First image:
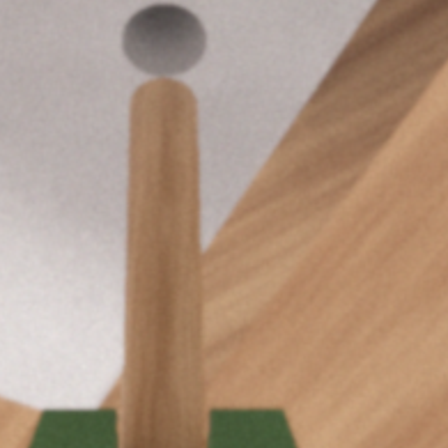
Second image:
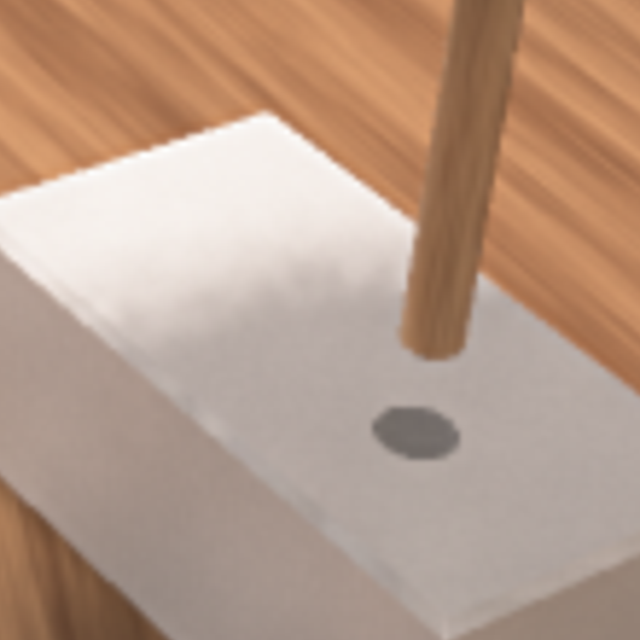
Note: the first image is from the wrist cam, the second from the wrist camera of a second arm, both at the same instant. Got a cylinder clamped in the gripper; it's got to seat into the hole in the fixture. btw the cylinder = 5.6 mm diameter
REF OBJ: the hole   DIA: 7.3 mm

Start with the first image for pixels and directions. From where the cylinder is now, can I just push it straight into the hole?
Yes. It's lined up and straight, so slide it straight in.
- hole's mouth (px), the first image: (164, 40)
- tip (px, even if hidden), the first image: (163, 101)
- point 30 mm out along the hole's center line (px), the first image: (164, 274)
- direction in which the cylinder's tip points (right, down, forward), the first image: [0.00, -0.72, 0.69]
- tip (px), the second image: (431, 345)
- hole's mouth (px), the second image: (416, 432)
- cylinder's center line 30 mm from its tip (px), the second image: (484, 30)
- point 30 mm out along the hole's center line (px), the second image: (467, 126)
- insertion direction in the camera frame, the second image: [-0.11, 0.90, 0.42]
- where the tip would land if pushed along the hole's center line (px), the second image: (416, 432)
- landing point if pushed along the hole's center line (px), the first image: (163, 40)
